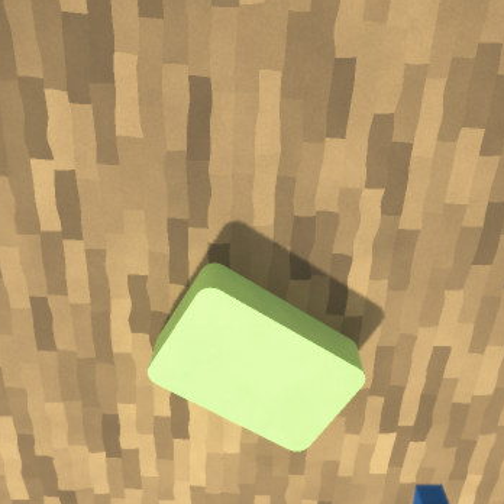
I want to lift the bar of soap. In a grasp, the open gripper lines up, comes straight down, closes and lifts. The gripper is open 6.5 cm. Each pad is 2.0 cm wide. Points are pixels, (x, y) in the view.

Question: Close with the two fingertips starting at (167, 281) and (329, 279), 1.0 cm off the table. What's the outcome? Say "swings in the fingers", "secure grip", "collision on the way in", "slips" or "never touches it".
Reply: slips
